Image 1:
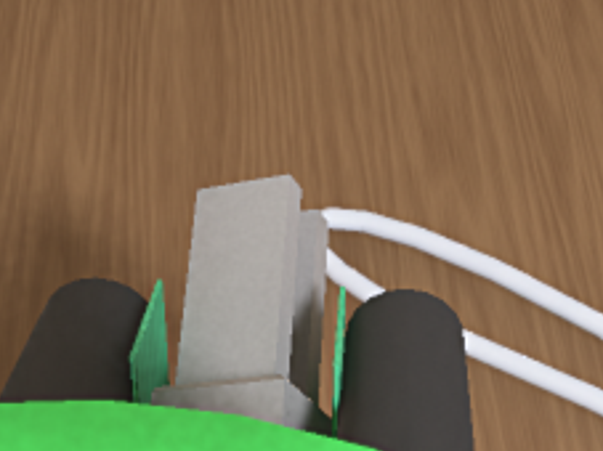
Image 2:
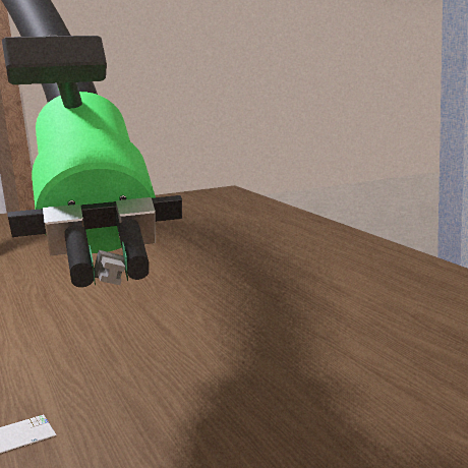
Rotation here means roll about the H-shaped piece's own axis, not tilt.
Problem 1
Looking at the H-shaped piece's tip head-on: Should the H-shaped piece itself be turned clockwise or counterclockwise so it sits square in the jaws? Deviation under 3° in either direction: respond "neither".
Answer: Counterclockwise
